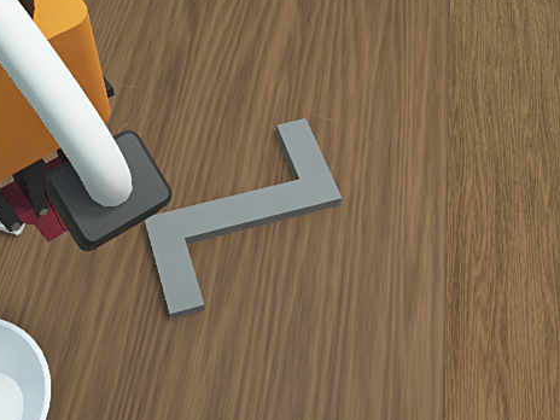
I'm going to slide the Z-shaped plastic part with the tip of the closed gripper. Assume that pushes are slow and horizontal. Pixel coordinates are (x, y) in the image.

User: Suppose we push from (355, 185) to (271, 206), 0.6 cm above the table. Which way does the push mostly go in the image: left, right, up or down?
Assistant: left

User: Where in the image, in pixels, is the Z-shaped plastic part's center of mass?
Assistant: (243, 211)

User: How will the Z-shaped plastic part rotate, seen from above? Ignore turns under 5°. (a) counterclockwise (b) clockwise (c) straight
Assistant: c
